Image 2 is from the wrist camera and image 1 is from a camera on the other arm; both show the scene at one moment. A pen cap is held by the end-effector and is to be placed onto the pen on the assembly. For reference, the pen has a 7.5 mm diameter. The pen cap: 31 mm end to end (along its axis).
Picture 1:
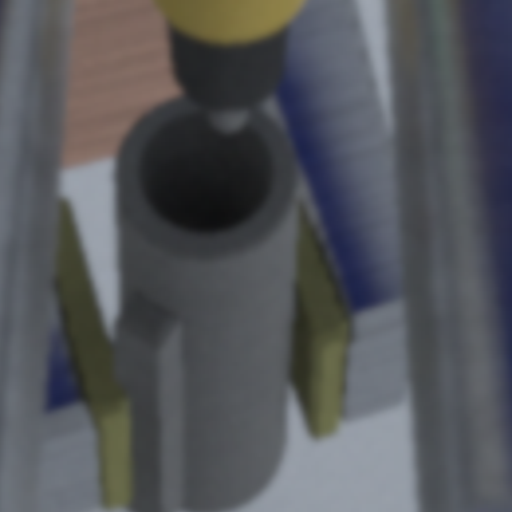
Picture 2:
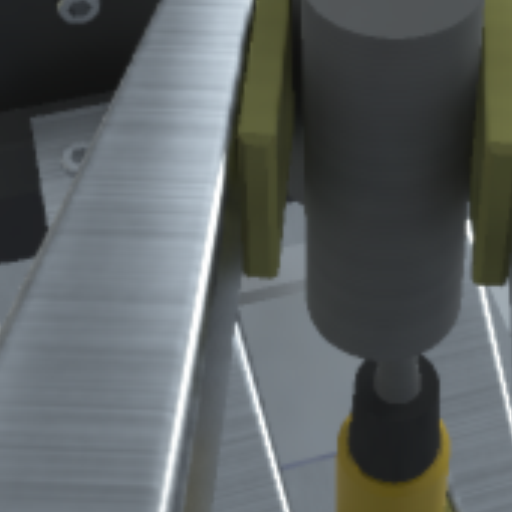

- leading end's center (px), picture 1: (206, 170)
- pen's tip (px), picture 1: (227, 114)
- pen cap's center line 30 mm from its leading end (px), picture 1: (205, 423)
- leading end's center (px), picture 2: (383, 298)
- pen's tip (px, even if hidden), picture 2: (399, 342)
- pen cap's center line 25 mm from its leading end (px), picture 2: (391, 47)
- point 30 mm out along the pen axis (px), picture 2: (415, 54)
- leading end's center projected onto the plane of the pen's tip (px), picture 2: (381, 342)
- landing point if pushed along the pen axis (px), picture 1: (206, 120)
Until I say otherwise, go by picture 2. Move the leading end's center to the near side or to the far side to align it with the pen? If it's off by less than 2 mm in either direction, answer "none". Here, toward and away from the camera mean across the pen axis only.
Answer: none
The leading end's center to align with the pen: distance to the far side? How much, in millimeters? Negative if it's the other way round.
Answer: 0
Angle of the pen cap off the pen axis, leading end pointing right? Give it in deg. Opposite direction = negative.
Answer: 1
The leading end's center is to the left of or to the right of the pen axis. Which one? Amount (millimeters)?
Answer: left, 1 mm
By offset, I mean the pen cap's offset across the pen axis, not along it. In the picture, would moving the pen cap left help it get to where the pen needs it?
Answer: No
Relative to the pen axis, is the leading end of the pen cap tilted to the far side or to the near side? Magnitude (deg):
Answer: near side, 1°
